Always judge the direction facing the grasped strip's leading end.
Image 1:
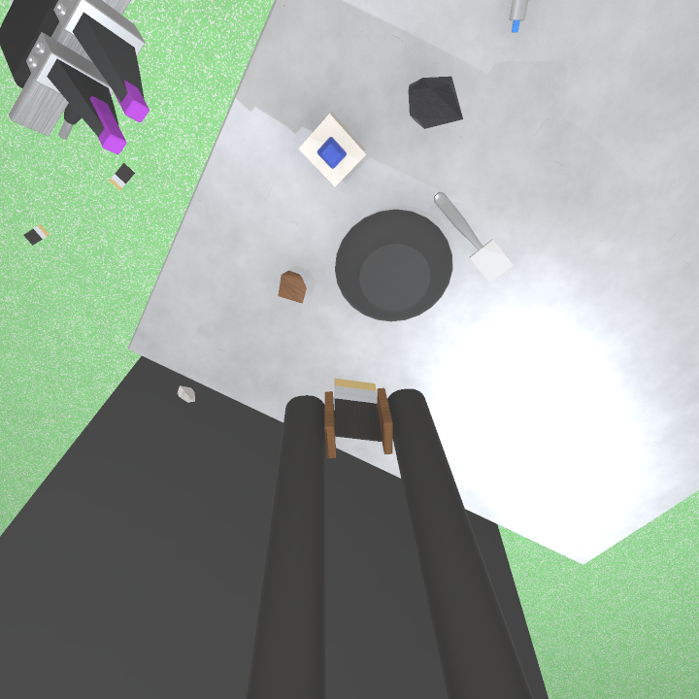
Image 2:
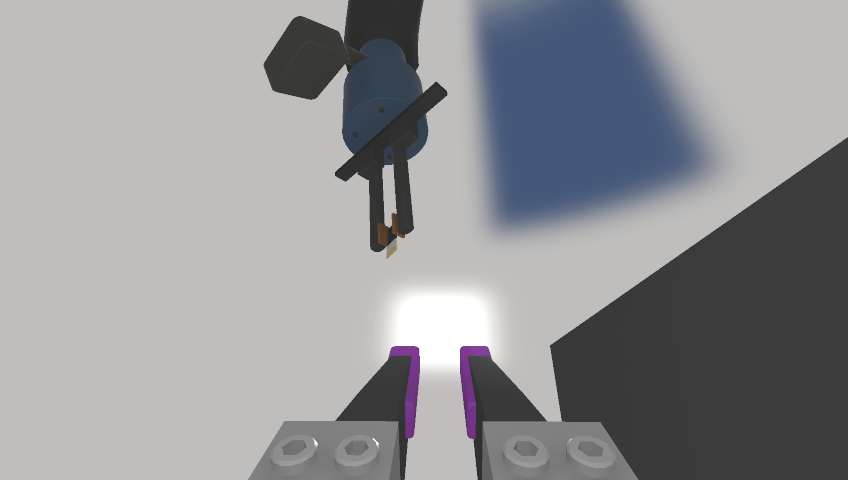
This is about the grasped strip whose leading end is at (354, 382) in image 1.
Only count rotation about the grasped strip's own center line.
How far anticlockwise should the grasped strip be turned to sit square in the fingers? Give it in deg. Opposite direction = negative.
-12.5
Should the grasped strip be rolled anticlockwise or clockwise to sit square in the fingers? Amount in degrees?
clockwise, 12.5°
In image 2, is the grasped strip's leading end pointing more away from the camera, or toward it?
toward
